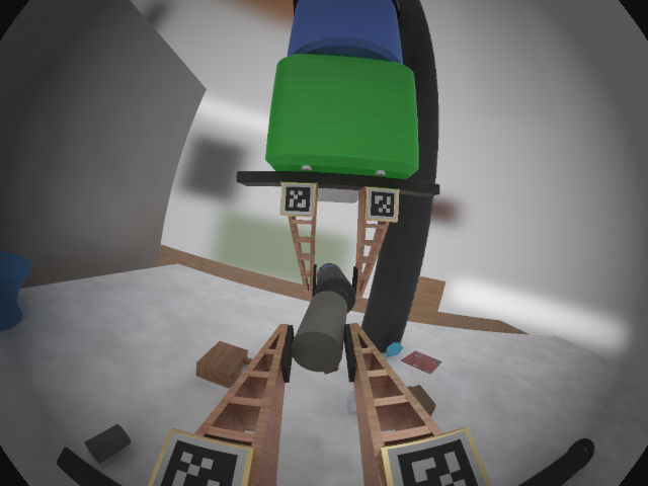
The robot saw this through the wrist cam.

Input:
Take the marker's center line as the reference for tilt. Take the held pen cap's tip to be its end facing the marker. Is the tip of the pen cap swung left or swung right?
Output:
It's swung right.
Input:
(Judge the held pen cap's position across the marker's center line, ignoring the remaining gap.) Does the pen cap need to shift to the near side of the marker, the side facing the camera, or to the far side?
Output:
far
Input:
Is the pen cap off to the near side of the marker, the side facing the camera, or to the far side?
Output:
near
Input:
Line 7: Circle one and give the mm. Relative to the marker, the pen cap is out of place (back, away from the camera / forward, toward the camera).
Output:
Forward, toward the camera, 1.1 mm
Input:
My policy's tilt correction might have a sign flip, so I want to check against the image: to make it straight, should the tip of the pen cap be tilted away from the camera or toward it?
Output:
The tip should be tilted away from the camera.
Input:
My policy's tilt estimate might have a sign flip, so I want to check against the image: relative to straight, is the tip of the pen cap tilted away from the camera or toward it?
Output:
The tip is tilted toward the camera.
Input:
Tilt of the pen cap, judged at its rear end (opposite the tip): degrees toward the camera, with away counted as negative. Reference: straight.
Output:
-10°
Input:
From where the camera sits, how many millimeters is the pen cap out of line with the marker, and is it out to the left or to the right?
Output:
4.0 mm, to the left
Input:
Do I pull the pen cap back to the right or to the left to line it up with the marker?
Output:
right
